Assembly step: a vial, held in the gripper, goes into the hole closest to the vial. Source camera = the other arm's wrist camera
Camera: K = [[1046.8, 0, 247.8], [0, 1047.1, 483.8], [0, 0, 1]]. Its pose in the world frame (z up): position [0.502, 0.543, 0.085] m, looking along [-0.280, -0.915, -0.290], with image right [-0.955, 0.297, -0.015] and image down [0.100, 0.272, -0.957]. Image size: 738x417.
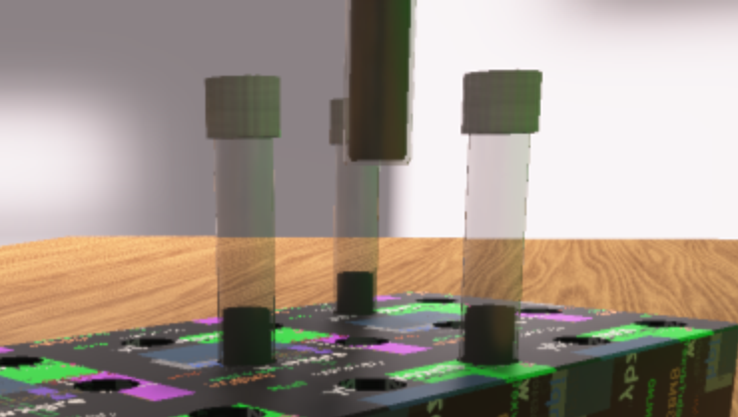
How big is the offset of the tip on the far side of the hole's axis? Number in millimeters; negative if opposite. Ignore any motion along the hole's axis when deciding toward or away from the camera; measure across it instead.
-0.3
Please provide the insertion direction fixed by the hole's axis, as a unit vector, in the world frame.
[0.00, 0.00, -1.00]
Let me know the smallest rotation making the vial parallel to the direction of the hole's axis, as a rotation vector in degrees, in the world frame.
[0, 0, 0]
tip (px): (377, 165)
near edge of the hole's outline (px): (372, 391)
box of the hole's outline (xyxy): [337, 377, 407, 391]
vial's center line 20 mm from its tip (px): (379, 41)
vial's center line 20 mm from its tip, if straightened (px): (379, 41)
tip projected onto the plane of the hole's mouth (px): (372, 384)
